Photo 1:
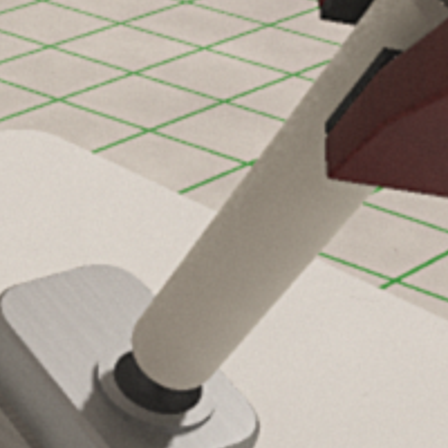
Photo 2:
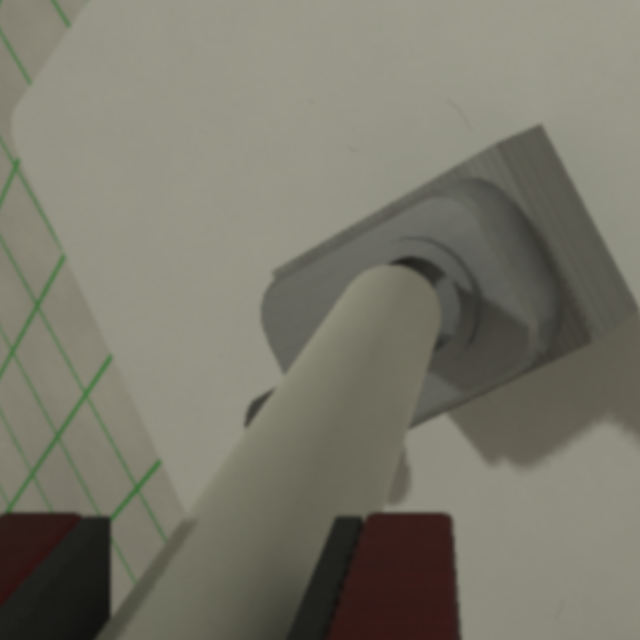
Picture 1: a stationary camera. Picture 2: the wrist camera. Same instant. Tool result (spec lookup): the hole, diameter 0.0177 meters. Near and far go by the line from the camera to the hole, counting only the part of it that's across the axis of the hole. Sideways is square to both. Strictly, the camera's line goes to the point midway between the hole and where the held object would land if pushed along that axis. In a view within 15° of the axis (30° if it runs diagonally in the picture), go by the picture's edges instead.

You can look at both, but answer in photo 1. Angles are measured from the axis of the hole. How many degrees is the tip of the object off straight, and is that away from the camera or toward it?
19°, away from the camera
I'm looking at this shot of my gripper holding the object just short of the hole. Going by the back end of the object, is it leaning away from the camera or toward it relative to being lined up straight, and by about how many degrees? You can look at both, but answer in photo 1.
Toward the camera, 19°
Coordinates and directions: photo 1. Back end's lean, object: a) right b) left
a
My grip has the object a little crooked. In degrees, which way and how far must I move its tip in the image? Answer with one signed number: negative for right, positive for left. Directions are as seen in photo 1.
-9°
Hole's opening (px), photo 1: (158, 380)
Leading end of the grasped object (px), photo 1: (175, 346)
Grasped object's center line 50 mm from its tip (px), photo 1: (273, 225)
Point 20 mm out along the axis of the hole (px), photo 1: (187, 305)
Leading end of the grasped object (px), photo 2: (390, 315)
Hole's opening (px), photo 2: (415, 305)
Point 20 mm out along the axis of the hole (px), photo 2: (358, 339)
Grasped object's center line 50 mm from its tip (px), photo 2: (334, 427)
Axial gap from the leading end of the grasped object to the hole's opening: 9 mm
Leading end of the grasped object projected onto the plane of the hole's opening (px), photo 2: (415, 300)
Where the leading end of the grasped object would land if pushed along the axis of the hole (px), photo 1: (162, 381)
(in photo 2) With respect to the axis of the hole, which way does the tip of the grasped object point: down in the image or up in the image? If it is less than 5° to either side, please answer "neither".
Up
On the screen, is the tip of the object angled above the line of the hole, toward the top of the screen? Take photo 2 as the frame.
Yes
